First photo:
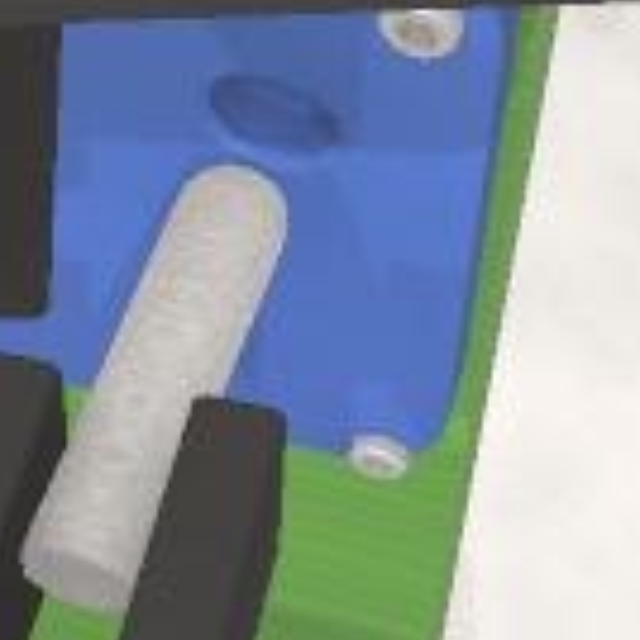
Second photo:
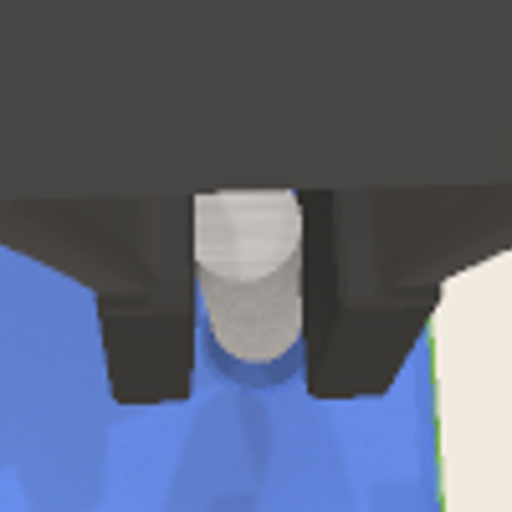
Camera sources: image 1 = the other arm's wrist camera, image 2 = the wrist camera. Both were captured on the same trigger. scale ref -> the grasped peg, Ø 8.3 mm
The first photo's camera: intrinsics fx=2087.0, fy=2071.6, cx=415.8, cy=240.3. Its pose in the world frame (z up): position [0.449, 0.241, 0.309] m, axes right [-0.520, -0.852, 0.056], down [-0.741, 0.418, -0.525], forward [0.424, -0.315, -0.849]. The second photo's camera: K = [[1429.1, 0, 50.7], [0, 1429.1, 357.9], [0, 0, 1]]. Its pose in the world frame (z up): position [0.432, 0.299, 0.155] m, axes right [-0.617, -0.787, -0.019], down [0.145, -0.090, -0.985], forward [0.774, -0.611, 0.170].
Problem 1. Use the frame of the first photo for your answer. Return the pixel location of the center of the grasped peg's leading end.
[248, 178]

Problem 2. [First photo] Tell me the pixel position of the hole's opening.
[270, 124]

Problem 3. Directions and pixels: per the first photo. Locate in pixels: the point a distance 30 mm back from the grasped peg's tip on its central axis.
[99, 529]

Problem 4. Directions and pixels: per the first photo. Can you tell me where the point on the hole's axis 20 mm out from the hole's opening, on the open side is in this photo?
[185, 348]

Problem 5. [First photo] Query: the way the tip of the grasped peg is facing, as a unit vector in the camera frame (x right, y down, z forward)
[0.28, -0.79, 0.54]

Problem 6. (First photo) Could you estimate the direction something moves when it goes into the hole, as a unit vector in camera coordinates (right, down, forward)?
[0.26, -0.81, 0.52]

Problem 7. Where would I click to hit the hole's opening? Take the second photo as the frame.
[259, 335]

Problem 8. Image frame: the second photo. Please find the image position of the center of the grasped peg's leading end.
[258, 326]

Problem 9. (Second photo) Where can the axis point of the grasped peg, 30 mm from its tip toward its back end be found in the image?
[244, 239]

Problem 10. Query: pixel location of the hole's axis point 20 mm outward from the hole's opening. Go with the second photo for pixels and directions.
[258, 292]

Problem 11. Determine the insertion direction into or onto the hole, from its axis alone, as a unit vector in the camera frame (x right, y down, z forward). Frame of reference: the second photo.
[0.15, 0.17, 0.98]

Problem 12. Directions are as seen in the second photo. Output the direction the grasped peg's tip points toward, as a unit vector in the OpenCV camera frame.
[0.17, 0.19, 0.97]

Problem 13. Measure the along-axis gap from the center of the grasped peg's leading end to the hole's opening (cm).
0.50 cm

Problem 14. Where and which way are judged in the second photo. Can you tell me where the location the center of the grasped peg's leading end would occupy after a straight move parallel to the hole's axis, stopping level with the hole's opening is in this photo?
[258, 336]

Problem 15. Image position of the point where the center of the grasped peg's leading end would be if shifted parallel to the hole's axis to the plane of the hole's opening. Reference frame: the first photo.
[269, 124]

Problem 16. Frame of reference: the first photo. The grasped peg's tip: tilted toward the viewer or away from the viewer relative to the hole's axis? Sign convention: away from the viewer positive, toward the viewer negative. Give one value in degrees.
1

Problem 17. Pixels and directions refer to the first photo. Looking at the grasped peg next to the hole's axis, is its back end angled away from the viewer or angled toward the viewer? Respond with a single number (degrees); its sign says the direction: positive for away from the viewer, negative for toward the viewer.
-1

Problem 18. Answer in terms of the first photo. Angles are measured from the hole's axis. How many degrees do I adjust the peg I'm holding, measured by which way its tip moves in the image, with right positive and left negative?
-2°

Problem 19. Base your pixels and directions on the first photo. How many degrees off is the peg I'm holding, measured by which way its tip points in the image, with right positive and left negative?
2°

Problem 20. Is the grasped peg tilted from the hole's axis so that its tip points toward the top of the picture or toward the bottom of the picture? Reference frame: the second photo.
Down
